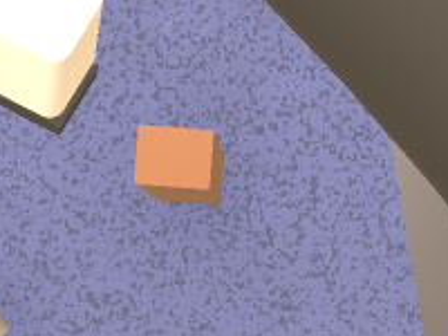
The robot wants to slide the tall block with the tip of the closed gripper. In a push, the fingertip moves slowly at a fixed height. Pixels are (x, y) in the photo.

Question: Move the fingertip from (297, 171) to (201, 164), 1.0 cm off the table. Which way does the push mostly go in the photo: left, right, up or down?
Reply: left

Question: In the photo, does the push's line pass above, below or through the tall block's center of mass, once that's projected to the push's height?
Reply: Above it

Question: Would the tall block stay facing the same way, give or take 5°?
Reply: No.
